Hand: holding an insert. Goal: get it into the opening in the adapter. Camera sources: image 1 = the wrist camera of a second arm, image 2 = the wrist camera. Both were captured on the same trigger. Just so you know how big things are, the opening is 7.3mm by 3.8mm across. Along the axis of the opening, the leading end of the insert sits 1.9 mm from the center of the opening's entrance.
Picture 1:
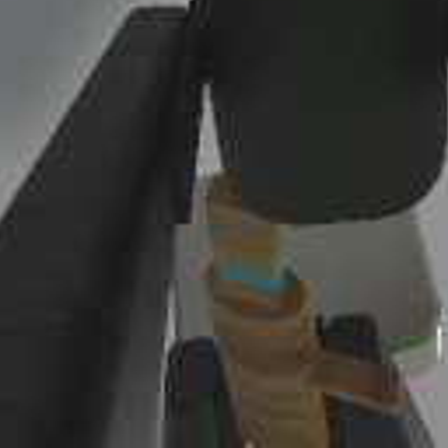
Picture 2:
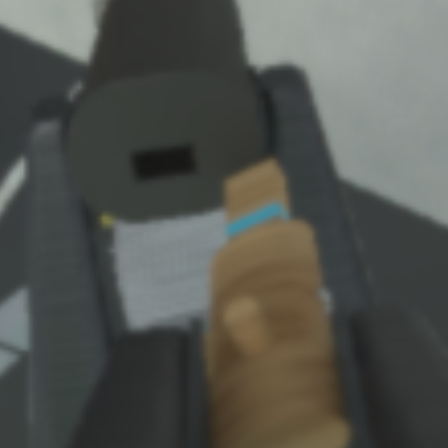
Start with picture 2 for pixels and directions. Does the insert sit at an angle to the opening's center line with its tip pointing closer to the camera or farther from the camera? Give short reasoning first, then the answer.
Tip at (254, 178)
30 mm back along its center line: (268, 343)
If it were straight, that would be at (276, 329)
The difference has a component of 13.8 px farther from the camera
At about 9.92 px/mm, that's 13.8 / 9.92 = 1.4 mm
Its rear end leans asin(1.4 / 30) = 3° that way, so its tip points closer to the camera
=> Closer
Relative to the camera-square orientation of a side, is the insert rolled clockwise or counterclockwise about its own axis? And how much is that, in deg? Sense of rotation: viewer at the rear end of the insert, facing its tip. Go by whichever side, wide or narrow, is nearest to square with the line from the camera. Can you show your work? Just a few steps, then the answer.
Across its tip, its midline runs from (230, 190) to (278, 167)
Square to the camera, that would run from (228, 181) to (281, 176)
So it's rolled about 21° counterclockwise
=> 21° counterclockwise
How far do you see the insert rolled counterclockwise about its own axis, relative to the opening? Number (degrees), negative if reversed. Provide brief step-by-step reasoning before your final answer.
Across its tip, its midline runs from (230, 190) to (278, 167)
Matched to the opening, that would run from (228, 182) to (280, 175)
So it's rolled about 19° counterclockwise
=> +19
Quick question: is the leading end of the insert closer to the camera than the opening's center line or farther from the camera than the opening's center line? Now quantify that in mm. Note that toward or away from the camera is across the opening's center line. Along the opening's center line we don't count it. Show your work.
Tip at (254, 178), opening at (164, 164)
Gap along the axis ≈ 1.9 mm
Pushed straight in, it lands at (253, 171)
Its miss has a component of 13.0 px farther from the camera
Scale that way ≈ 7.63 px/mm
Offset = 13.0 / 7.63 = 1.7 mm
=> 1.7 mm farther
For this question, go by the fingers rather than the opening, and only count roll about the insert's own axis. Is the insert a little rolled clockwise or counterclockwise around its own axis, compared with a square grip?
Counterclockwise
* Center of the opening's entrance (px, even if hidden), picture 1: (337, 147)
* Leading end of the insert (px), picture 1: (236, 194)
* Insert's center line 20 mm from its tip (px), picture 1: (259, 312)
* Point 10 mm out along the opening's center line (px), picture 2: (162, 203)
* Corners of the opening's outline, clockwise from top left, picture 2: (132, 154), (192, 145), (196, 174), (136, 183)
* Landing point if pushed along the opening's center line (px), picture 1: (234, 182)
